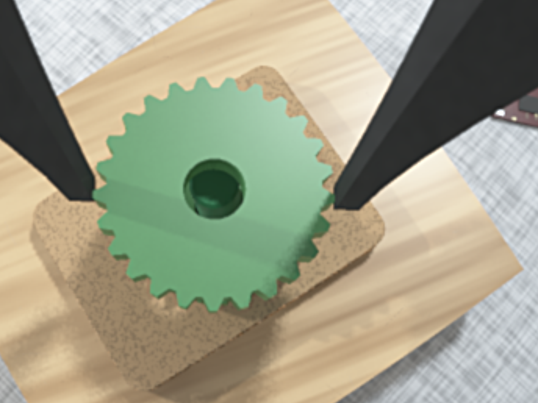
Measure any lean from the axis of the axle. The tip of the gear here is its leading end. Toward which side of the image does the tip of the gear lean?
Left
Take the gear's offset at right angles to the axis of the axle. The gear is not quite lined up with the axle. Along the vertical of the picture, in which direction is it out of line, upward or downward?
Downward
